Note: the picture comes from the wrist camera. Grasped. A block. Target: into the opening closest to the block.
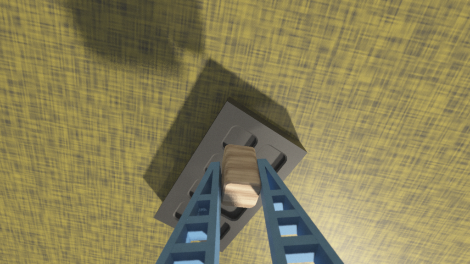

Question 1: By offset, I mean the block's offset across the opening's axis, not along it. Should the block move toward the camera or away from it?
away
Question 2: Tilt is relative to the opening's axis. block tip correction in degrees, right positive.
5
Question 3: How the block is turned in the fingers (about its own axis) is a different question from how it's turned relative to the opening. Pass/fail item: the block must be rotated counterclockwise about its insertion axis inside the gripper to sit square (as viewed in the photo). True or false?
True
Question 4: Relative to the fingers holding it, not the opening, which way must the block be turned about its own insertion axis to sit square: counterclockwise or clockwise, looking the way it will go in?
Counterclockwise
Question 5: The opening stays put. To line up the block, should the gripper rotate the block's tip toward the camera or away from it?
Rotate the tip 14° away from the camera.
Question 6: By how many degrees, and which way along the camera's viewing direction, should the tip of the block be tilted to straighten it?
14° away from the camera
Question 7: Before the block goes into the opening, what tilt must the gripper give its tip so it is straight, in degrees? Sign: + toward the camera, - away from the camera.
-14°
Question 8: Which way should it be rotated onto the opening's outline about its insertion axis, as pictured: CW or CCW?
CW
